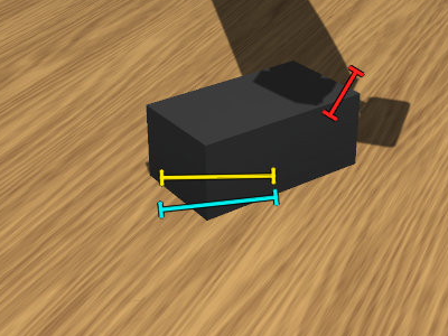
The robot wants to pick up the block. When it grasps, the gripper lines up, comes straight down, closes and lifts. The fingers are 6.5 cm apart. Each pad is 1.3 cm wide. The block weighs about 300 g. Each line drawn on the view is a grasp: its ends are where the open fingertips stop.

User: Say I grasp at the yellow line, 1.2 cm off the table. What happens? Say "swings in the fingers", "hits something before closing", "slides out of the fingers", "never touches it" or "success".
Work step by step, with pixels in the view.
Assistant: Open fingertips: [161, 177] and [273, 175]
Way in: a finger hits the block at [281, 115].
Answer: hits something before closing
